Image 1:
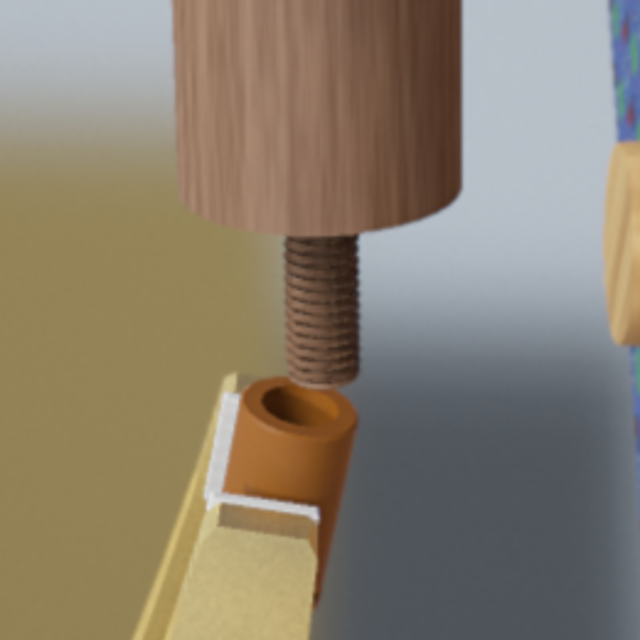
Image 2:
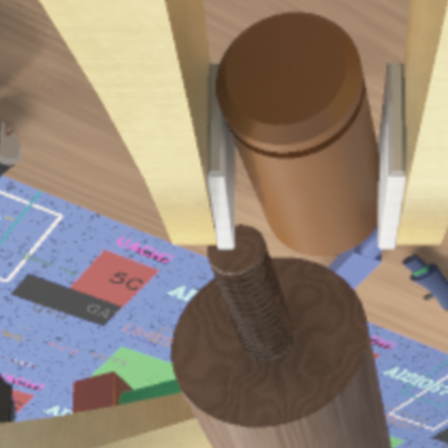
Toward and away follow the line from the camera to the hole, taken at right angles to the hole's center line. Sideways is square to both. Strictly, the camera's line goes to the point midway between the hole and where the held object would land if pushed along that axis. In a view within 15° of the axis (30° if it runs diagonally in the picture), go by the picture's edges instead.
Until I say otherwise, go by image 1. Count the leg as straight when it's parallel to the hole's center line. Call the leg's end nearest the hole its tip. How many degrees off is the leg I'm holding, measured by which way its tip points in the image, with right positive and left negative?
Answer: 11.7°
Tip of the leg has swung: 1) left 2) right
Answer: 2
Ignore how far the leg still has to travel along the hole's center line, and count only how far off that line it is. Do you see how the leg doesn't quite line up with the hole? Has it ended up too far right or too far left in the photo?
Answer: It's ended up too far right.
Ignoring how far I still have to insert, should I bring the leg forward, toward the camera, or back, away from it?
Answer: I should bring it back.
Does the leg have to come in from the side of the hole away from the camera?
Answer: No
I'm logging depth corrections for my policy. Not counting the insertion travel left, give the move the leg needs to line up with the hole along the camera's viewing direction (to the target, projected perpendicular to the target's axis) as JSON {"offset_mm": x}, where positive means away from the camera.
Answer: {"offset_mm": 13}
